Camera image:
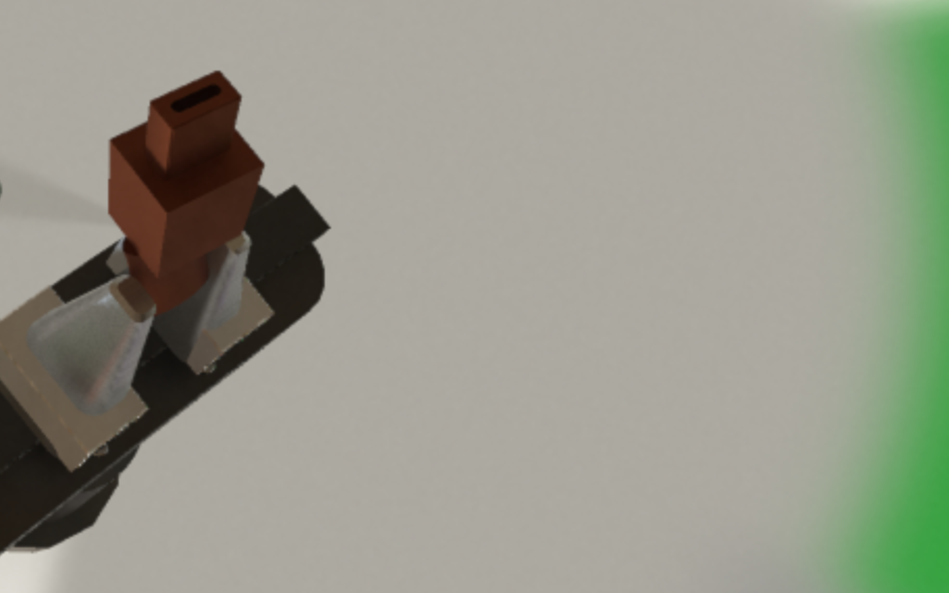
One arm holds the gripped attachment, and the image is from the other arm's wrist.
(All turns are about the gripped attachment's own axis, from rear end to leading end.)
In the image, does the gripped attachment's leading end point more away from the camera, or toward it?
toward
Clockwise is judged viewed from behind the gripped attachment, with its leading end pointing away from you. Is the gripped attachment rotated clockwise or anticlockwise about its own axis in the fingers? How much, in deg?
anticlockwise, 9°
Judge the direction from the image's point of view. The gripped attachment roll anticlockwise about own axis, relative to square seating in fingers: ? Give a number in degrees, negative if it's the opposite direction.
-9
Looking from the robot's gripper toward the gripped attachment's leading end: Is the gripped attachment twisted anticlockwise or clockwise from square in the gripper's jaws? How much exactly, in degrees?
anticlockwise, 9°
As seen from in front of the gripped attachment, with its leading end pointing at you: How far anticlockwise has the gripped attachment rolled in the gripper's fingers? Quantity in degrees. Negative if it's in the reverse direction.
-9
